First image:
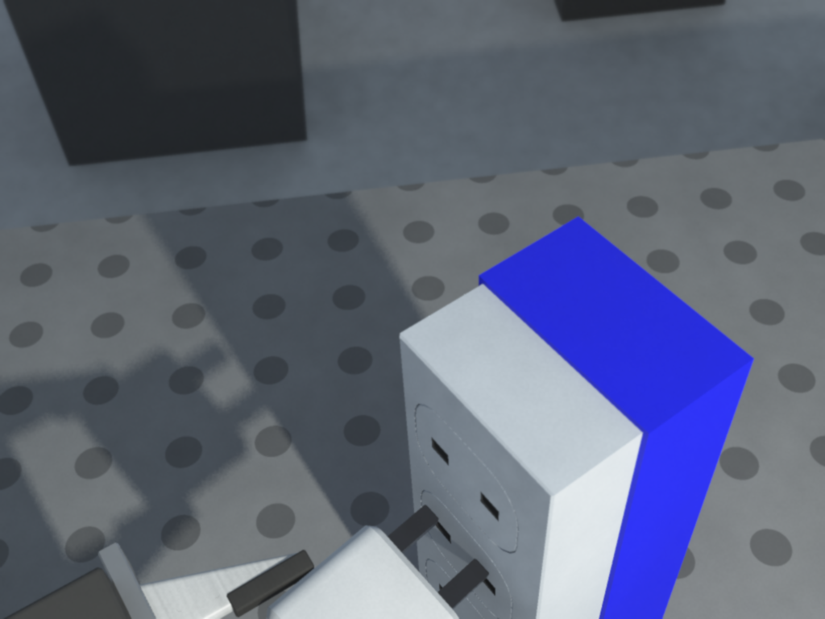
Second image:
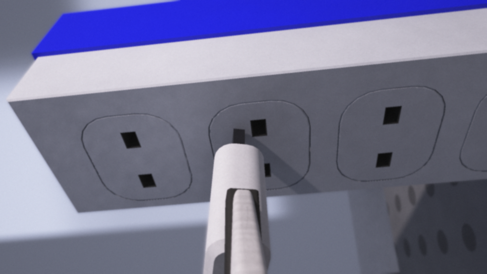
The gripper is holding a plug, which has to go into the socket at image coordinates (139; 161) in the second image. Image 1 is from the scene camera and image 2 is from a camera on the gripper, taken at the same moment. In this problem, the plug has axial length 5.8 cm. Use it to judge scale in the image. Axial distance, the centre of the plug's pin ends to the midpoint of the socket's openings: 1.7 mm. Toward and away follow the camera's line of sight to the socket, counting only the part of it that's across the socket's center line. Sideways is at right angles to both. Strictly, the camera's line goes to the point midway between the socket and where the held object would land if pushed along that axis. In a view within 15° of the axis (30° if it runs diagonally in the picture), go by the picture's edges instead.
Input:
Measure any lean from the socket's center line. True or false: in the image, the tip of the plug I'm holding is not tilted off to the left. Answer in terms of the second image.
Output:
True
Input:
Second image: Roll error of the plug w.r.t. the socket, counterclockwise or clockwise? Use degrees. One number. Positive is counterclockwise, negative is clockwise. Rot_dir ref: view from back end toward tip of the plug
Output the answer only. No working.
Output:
-13
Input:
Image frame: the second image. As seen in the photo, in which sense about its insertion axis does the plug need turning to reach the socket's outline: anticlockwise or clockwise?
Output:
anticlockwise
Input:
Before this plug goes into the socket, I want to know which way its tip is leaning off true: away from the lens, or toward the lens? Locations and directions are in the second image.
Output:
Away from the lens
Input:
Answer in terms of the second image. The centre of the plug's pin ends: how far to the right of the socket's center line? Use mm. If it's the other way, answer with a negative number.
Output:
35.4
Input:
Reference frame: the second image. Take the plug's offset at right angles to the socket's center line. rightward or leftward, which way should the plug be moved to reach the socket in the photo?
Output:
leftward
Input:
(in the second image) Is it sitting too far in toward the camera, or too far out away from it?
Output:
Too far in toward the camera
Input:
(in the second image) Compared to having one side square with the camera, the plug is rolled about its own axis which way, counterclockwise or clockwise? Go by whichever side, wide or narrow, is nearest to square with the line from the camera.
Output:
clockwise
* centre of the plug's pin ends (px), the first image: (456, 539)
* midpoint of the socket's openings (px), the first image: (464, 478)
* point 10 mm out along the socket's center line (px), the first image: (435, 497)
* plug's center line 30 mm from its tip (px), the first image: (383, 605)
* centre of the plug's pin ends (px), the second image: (234, 159)
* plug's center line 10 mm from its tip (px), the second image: (234, 176)
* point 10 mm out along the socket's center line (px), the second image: (134, 181)
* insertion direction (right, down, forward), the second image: [-0.02, -0.66, 0.75]
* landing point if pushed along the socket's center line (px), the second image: (234, 156)
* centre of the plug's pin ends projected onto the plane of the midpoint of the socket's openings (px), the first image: (461, 536)
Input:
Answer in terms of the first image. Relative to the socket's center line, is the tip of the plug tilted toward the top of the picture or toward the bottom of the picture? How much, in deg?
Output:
up, 6°
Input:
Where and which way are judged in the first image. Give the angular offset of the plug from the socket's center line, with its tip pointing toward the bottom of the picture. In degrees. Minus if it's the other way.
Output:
-6
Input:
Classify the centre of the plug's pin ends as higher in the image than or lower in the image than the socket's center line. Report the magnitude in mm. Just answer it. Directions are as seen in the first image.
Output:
lower, 13.1 mm
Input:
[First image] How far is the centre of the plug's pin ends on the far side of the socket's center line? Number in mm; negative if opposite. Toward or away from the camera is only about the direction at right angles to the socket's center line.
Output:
34.1
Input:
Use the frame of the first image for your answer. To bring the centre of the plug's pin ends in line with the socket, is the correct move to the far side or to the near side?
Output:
near side
